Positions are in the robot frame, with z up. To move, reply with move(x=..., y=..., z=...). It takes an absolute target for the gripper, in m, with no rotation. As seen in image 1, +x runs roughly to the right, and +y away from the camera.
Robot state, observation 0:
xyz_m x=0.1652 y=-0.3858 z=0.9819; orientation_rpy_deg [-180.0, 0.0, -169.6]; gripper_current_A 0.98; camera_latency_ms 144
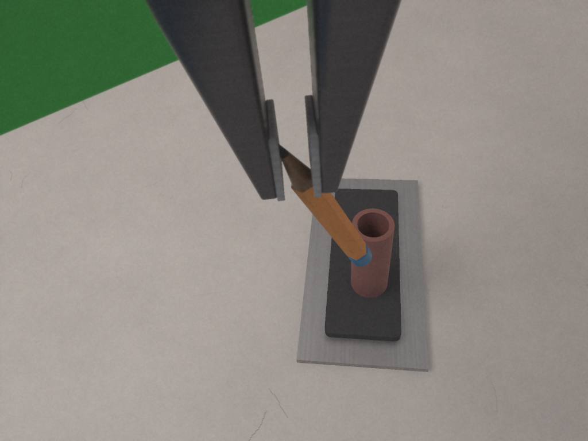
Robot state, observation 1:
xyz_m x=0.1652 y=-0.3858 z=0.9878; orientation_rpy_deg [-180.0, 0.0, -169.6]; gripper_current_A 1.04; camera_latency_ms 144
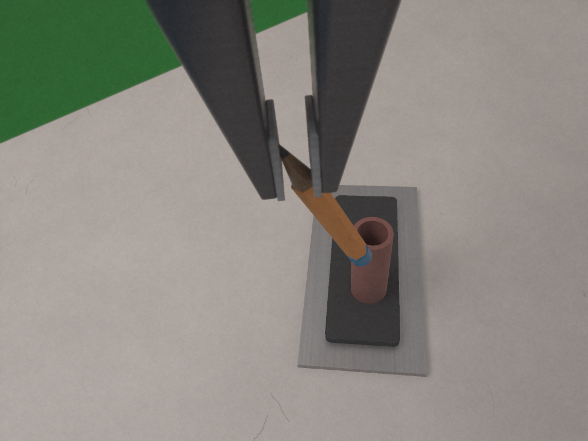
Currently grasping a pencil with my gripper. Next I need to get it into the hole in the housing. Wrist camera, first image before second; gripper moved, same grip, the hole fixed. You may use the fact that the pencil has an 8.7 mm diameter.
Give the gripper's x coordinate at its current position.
0.1652

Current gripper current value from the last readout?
1.04 A
